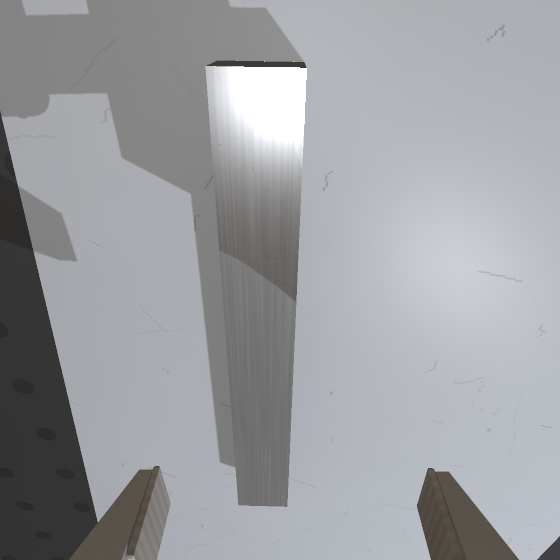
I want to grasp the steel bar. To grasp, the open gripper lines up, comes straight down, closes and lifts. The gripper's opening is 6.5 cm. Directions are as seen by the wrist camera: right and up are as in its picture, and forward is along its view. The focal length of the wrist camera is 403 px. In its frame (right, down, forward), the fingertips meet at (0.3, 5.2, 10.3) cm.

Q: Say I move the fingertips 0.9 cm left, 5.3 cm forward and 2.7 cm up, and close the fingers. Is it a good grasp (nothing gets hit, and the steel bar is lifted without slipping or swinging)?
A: Yes

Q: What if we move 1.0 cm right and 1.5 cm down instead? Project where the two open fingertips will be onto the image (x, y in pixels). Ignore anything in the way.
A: (205, 543) and (461, 546)

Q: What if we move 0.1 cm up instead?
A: (165, 479) and (421, 482)

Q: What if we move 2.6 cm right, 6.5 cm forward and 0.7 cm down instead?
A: (272, 422) and (430, 422)

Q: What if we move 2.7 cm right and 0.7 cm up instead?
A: (270, 457) and (527, 459)

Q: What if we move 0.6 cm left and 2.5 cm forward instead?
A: (170, 445) and (376, 446)

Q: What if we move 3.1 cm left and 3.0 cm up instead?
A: (44, 367) and (297, 367)

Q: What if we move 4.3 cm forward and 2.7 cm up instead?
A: (199, 350) and (379, 350)
